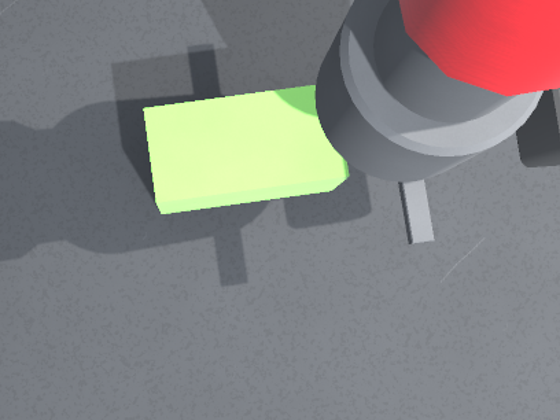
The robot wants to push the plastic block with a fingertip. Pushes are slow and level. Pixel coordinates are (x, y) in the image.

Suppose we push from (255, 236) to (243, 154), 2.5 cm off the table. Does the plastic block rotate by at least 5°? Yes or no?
No
